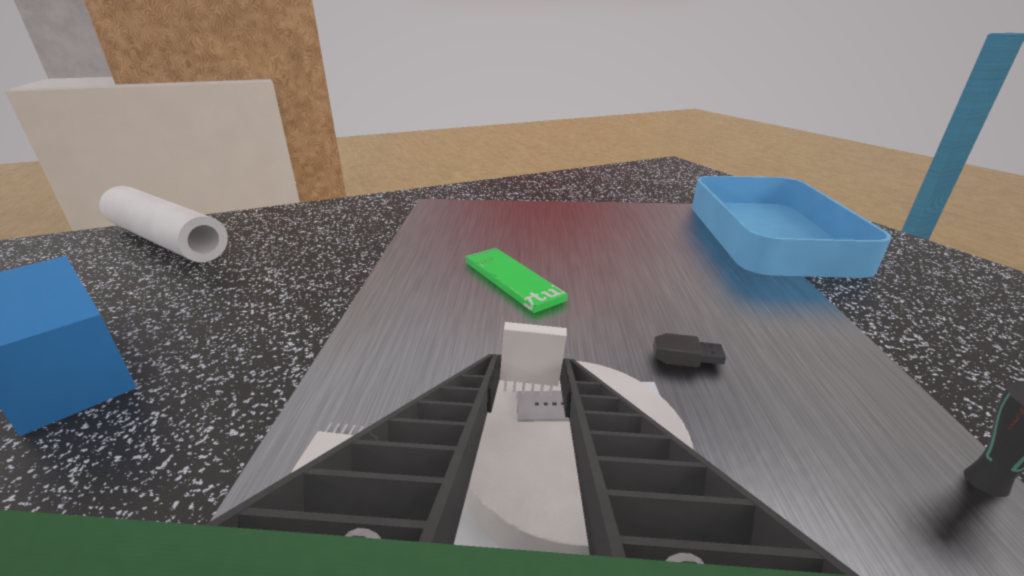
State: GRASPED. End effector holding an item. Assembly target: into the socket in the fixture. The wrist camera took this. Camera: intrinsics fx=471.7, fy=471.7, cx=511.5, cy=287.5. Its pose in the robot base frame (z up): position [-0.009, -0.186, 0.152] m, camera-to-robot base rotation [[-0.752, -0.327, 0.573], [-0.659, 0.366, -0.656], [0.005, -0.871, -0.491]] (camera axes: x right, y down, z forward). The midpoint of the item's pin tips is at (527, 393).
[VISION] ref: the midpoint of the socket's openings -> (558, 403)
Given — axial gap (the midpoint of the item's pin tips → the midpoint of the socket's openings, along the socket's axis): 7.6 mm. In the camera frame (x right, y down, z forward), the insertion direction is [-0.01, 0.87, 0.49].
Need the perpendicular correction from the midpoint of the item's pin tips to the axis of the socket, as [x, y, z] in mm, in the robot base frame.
[-8.0, -10.3, 0.0]
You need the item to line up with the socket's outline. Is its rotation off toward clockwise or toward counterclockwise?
It's off toward clockwise.
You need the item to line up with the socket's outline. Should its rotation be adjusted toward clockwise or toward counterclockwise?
It should be adjusted toward counterclockwise.
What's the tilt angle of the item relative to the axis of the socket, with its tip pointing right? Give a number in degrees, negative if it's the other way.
-4
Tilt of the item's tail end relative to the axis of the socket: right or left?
right
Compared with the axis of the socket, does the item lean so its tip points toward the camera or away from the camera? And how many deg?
away, 1°
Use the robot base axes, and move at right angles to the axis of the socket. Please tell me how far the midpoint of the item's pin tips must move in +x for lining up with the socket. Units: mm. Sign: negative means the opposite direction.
-8.0
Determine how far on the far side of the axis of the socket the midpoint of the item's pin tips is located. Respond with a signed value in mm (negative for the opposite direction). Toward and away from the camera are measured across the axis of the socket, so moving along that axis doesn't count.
-3.6
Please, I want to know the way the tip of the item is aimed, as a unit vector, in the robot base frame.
[0.07, 0.03, -1.00]
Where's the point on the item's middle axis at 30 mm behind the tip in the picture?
(535, 329)
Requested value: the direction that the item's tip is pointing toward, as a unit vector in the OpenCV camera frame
[-0.07, 0.86, 0.51]
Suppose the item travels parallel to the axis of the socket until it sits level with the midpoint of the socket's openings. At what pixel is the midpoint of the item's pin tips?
(527, 407)
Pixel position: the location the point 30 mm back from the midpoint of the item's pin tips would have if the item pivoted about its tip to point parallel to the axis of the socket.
(529, 328)
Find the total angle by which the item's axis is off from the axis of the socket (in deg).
4°
